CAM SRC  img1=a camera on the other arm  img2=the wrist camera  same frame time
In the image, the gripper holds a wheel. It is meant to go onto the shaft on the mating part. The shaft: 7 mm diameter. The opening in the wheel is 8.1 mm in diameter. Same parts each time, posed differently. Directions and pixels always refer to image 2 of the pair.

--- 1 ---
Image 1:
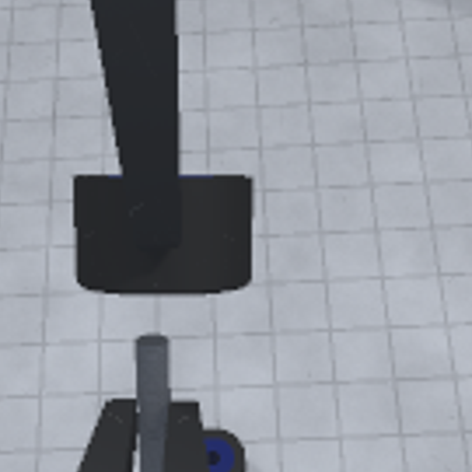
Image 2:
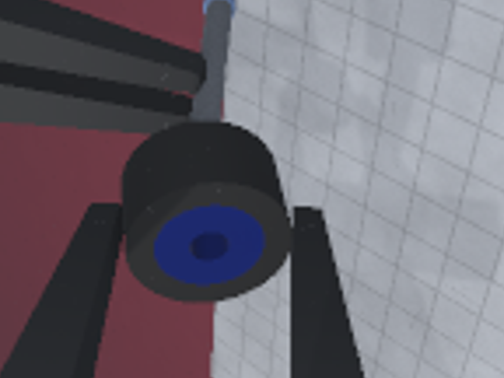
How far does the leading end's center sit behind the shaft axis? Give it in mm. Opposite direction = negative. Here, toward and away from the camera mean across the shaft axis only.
2.7
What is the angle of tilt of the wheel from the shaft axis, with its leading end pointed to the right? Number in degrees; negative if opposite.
-10
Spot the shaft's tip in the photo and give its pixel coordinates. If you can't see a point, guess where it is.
x=203, y=137

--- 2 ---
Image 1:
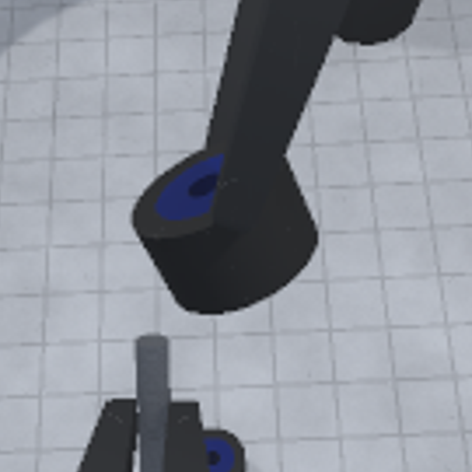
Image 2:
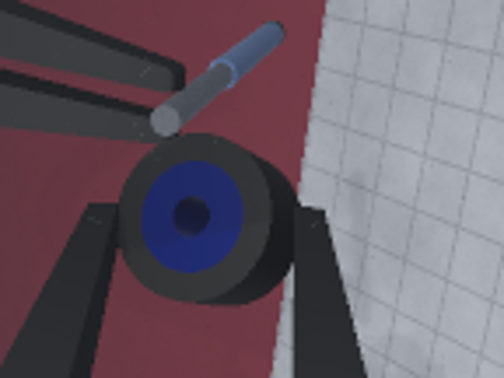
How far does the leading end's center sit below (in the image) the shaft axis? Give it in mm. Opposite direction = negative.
21.1
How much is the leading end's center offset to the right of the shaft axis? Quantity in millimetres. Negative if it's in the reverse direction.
17.1
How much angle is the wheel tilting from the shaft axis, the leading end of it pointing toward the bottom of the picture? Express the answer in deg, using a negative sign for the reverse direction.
26
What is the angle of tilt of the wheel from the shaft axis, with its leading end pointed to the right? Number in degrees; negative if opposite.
11
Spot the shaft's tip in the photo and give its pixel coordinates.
x=165, y=120

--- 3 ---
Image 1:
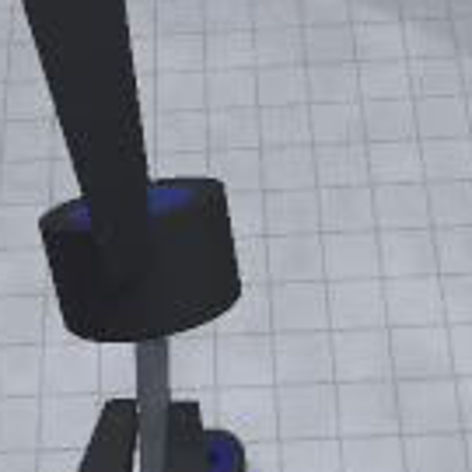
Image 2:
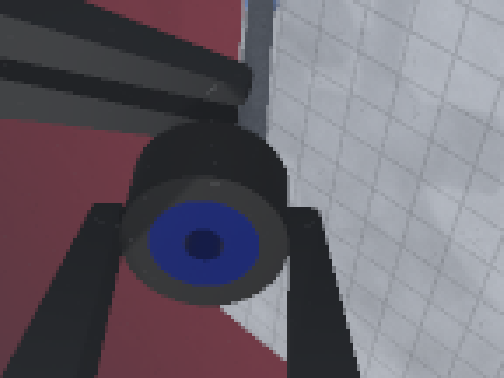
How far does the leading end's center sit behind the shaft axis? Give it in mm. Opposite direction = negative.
1.1
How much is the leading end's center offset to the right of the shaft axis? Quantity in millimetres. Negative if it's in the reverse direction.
-7.9
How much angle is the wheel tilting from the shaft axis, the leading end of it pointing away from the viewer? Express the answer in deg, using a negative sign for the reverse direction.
10
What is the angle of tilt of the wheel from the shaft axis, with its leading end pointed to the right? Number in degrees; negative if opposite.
0
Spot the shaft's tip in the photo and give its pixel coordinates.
x=250, y=153

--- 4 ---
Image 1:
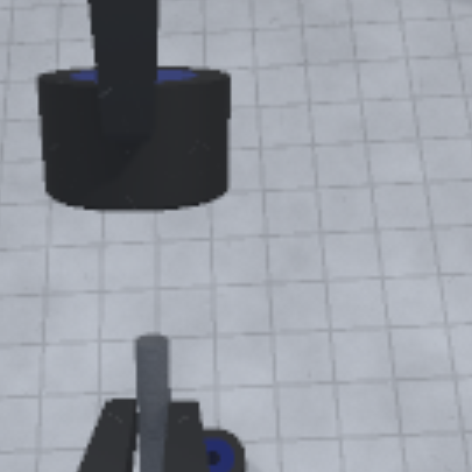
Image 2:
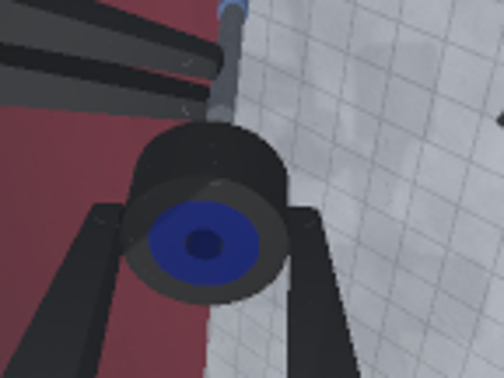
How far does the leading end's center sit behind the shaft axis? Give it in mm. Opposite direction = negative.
-1.8
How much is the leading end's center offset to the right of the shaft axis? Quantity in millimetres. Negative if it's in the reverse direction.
-0.3
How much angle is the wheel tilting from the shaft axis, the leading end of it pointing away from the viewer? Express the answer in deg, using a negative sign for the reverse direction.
0
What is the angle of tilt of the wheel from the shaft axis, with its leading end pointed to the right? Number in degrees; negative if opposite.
0
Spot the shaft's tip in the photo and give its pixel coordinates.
x=220, y=117
